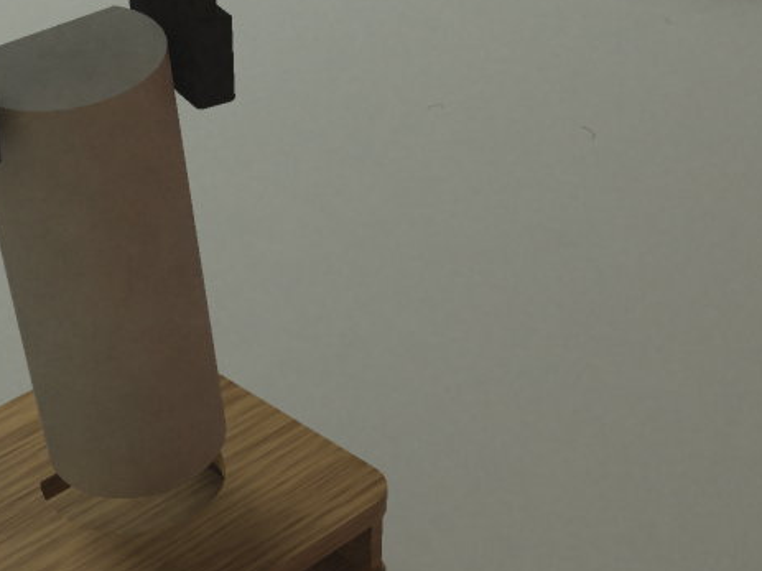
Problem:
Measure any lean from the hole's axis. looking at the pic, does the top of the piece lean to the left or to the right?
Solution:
left
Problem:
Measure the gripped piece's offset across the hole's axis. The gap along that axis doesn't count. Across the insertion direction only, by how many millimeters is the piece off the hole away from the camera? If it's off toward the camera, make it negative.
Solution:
-1.3 mm
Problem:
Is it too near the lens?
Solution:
Yes
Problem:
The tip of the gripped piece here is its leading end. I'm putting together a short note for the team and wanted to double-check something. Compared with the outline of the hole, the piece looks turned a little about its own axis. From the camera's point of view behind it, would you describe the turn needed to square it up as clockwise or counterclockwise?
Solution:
Counterclockwise
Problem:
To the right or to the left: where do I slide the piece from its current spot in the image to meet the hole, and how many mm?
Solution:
To the left, 1.3 mm
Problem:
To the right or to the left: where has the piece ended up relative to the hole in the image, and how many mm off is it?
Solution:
To the right, 1.3 mm
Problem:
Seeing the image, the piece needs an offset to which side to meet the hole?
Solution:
The left
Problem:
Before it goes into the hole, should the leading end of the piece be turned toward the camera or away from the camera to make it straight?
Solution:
toward
